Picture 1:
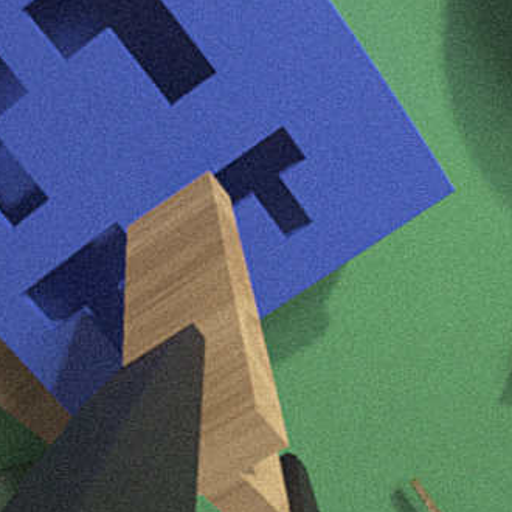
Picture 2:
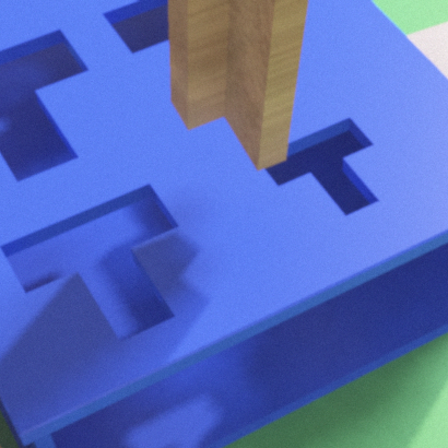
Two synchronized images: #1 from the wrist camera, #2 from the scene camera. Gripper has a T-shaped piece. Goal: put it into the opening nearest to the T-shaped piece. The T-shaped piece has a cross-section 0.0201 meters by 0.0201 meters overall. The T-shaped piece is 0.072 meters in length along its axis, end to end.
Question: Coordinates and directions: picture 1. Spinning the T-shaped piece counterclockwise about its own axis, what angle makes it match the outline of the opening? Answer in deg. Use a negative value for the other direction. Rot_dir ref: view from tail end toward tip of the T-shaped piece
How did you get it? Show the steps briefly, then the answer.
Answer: Across its tip, its midline runs from (157, 261) to (237, 207)
Matched to the opening, that would run from (158, 261) to (236, 206)
So it's rolled about 1° clockwise
Final answer: 1
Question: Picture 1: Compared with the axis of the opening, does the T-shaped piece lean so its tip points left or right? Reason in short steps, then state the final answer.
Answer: Tip at (196, 234)
50 mm back along its center line: (218, 386)
If it were straight, that would be at (180, 342)
The difference has a component of 35.7 px right
At about 6.85 px/mm, that's 35.7 / 6.85 = 5.2 mm
Its tail end leans asin(5.2 / 50) = 6° that way, so its tip points left
Final answer: Left
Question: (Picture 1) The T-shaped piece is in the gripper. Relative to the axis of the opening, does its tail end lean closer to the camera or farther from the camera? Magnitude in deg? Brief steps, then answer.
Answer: Tip at (196, 234)
50 mm back along its center line: (218, 386)
If it were straight, that would be at (180, 342)
The difference has a component of 47.2 px farther from the camera
At about 6.07 px/mm, that's 47.2 / 6.07 = 7.8 mm
Its tail end leans asin(7.8 / 50) = 9° that way, so its tip points closer to the camera
Final answer: 9° farther
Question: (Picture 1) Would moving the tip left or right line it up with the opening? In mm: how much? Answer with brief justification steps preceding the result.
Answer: Tip at (196, 234), opening at (271, 193)
Gap along the axis ≈ 15.8 mm
Pushed straight in, it lands at (200, 212)
Its miss has a component of 71.2 px left
Scale that way ≈ 4.51 px/mm
Offset = 71.2 / 4.51 = 15.8 mm
Final answer: 15.8 mm right
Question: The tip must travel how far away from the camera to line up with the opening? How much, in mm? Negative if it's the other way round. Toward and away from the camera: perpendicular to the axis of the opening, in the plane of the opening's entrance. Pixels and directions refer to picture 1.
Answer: -4.5
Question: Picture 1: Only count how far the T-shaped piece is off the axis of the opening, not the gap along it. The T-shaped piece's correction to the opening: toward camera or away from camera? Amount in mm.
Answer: Toward camera, 4.5 mm.
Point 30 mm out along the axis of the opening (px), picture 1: (278, 234)
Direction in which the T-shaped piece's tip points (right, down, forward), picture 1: [-0.07, -0.56, 0.83]
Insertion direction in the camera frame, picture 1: [0.04, -0.43, 0.90]
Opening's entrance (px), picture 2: (332, 171)
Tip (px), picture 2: (245, 123)
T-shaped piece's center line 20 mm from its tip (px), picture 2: (251, 49)
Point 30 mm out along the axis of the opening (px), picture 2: (337, 49)
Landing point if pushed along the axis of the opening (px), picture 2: (248, 183)
